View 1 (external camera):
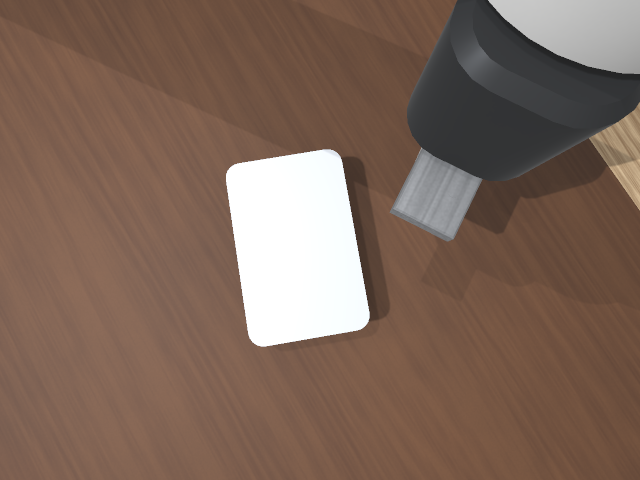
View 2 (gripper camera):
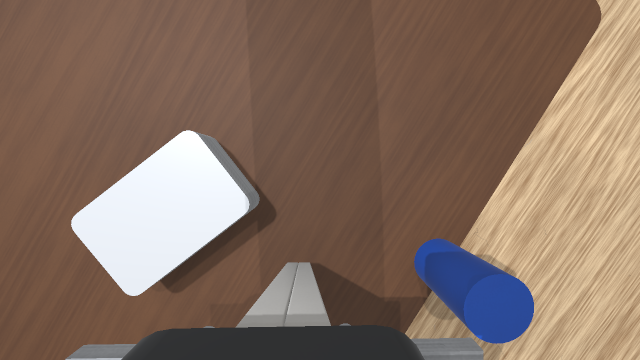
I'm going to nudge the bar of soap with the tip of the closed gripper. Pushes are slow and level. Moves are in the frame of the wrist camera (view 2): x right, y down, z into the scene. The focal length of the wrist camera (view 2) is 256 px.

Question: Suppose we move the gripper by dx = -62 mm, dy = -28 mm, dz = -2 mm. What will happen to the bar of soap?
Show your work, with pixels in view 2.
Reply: The push goes from (298, 267) to (185, 217).
In view 2, it goes mostly left.
The center of mass is at (173, 210).
The push's line passes through the center of mass.
Pushing left, through the center of mass, slides it with almost no turn.
Answer: It slides along with almost no turn.
